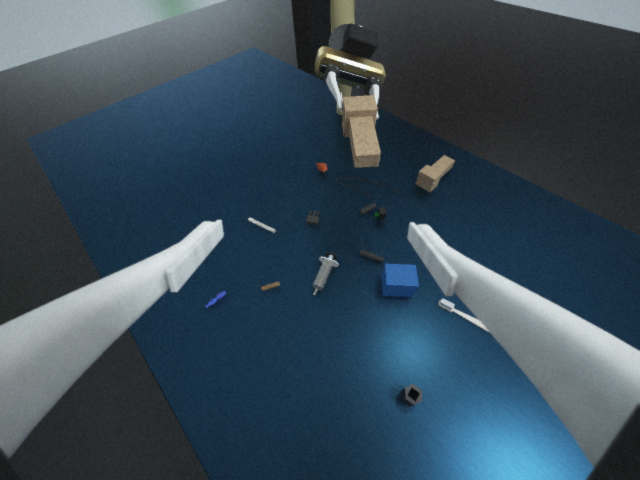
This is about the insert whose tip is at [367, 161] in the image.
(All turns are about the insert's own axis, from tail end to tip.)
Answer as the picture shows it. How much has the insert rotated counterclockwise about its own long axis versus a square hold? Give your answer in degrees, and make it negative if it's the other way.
19
